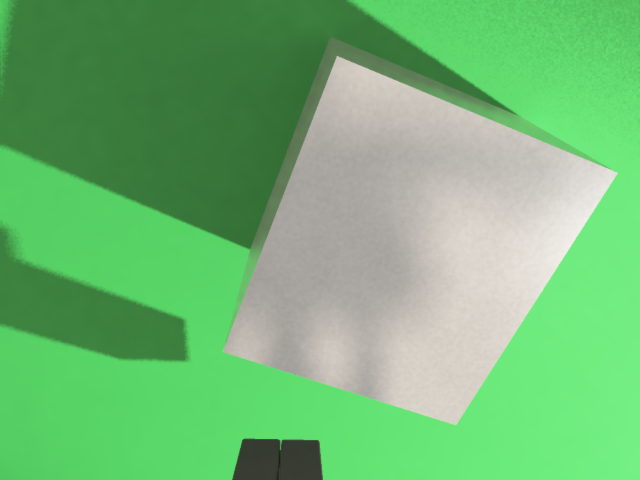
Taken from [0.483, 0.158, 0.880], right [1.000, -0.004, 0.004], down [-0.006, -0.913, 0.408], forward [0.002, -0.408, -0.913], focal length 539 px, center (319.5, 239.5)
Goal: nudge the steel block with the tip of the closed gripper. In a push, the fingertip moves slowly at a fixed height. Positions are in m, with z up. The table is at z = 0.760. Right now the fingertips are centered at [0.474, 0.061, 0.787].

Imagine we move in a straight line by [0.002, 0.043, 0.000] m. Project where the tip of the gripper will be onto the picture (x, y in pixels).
[283, 294]

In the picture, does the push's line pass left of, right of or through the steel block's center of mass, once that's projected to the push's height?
Left of it

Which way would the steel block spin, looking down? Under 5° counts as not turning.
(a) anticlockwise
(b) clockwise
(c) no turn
b
